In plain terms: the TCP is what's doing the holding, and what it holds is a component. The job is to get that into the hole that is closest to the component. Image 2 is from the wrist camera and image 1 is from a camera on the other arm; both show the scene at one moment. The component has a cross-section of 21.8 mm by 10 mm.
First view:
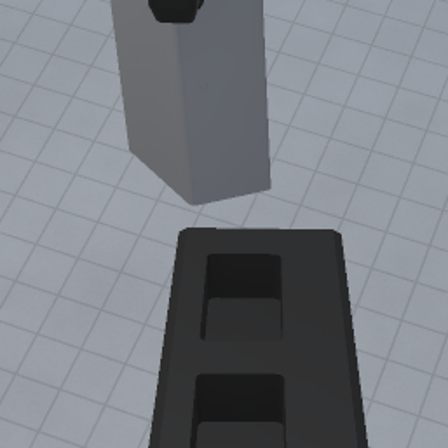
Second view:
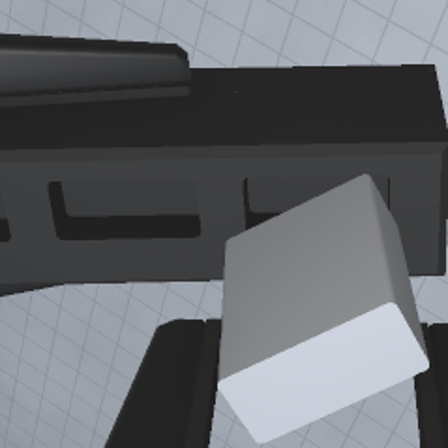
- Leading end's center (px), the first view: [196, 167]
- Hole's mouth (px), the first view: [242, 294]
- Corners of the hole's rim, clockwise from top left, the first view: [207, 253], [281, 254], [283, 341], [199, 340]
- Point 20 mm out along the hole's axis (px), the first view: [242, 145]
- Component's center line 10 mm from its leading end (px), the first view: [189, 81]
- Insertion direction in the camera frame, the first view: [-0.02, 0.77, 0.64]
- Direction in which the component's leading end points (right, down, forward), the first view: [0.03, 0.81, 0.59]
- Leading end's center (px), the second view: [312, 236]
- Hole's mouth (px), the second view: [317, 206]
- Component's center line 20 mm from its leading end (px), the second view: [319, 317]
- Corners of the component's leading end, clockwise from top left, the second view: [223, 241], [368, 172], [400, 230], [259, 297]
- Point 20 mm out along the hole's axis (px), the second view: [315, 280]
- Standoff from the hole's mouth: 17.3 mm
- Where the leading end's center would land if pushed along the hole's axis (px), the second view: [314, 174]
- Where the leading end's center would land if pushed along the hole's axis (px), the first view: [201, 295]

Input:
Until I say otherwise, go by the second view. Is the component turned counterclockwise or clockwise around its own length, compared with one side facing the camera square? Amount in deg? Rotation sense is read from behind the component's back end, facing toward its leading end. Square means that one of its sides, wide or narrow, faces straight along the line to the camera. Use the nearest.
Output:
23 deg counterclockwise

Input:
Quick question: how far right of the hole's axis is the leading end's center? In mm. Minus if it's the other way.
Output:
-0.6

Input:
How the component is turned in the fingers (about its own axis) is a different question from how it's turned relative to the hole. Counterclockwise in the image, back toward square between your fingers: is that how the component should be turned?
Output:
No

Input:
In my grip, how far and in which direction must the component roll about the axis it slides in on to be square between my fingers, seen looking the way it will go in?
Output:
28° clockwise

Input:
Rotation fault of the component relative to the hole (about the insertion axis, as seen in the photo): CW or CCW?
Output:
CCW

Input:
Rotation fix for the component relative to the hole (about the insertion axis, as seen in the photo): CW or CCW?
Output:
CW

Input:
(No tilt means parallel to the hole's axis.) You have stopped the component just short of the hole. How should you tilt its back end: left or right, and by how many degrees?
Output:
Left, 3°

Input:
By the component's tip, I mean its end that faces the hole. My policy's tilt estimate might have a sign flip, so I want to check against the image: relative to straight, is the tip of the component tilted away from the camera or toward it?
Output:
The tip is tilted away from the camera.

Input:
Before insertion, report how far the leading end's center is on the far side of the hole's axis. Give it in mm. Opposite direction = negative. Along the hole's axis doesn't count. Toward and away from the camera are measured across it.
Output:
-5.4

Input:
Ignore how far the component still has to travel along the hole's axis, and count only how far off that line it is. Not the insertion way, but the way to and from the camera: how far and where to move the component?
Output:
5.4 mm farther from the camera
